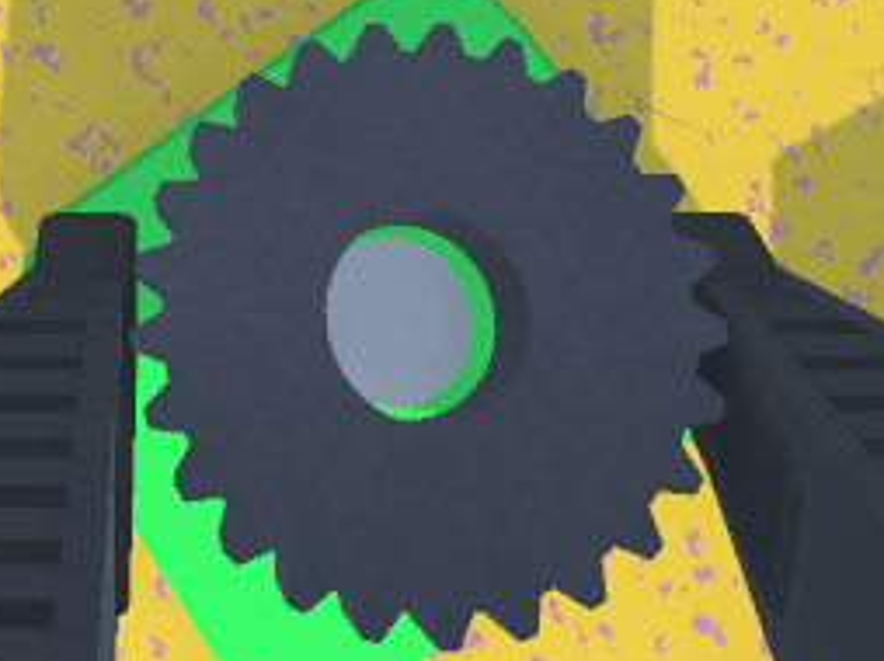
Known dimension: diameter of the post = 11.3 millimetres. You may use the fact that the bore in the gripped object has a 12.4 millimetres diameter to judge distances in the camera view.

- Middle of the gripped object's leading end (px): (402, 320)
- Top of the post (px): (395, 320)
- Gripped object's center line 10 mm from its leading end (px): (424, 316)
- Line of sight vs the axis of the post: 8 degrees
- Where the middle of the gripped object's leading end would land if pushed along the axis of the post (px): (395, 322)

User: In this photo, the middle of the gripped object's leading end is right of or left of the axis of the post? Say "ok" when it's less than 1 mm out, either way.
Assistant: ok

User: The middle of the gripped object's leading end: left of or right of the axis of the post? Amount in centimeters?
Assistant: 0.0 cm
